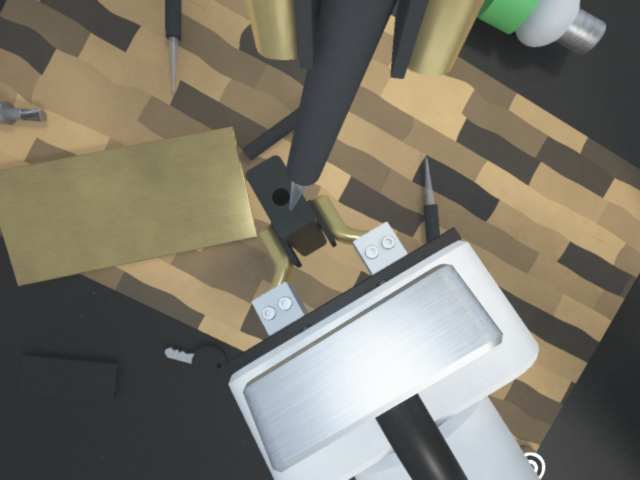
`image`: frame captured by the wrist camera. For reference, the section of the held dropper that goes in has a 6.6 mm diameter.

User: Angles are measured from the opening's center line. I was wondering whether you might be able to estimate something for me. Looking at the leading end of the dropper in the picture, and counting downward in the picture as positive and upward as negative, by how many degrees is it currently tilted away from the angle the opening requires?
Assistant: +4°

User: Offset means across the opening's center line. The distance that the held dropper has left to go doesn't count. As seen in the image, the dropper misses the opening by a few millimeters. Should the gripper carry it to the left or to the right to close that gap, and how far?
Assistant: To the left, 4 mm

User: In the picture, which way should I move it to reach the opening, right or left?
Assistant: left

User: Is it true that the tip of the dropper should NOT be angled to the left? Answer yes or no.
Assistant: yes

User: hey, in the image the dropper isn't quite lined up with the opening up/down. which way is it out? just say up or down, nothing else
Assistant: down

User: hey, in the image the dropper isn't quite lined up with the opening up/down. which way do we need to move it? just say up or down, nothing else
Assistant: up

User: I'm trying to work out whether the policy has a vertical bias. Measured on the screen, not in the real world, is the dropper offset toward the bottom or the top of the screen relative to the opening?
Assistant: Bottom
